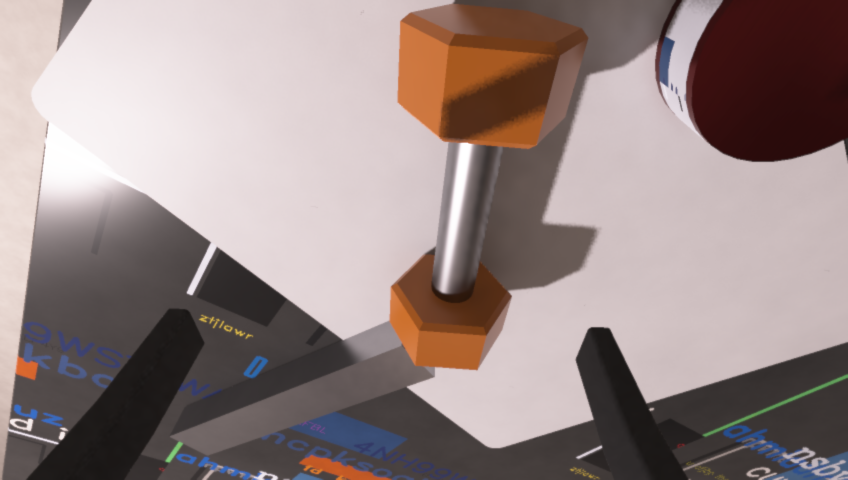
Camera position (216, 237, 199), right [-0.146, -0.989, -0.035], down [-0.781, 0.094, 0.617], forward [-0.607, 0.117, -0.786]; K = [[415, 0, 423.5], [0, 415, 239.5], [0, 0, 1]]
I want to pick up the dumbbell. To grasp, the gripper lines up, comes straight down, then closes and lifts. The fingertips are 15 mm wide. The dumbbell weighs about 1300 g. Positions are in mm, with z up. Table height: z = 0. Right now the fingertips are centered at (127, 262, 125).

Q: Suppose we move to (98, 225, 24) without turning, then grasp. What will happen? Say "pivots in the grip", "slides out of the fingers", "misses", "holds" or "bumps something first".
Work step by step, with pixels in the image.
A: Open fingertips: (389, 203) and (600, 211)
Their height above the table: 24 mm
Way in: clear.
The fingers overlap it by 18 mm from their tips.
Width at the pads: 23 mm
Once gripped, the pads press on it head-on.
Weight: about 1300 g
Center of mass: (464, 215), 1 mm horizontally from the middle of where it's gripped
The pads can hold that.
Answer: holds
